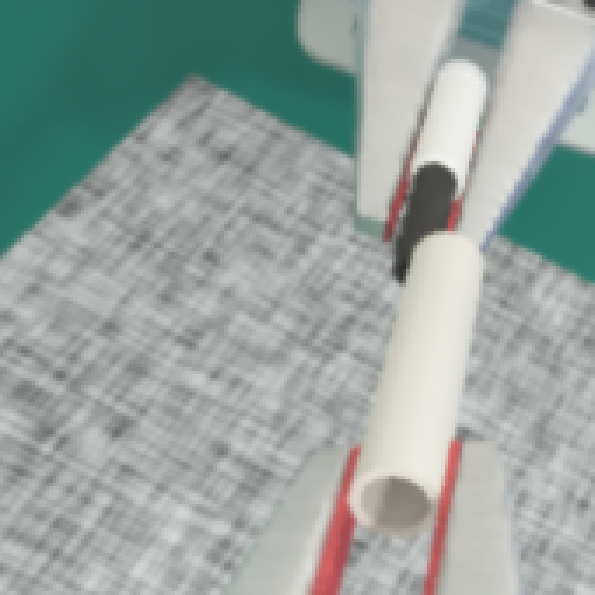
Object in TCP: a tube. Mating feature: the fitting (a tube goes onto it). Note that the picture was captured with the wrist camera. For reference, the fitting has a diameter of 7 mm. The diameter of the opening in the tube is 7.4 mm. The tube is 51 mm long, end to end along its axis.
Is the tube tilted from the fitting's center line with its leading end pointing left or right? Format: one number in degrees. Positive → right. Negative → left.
0
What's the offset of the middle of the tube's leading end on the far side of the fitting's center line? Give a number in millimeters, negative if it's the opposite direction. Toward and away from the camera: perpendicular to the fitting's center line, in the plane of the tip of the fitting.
-5
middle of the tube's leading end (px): (448, 262)
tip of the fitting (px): (412, 273)
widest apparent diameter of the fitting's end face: 40 px
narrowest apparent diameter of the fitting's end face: 33 px
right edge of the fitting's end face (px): (431, 278)
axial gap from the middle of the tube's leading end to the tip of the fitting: 3 mm
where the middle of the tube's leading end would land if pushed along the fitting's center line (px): (450, 251)
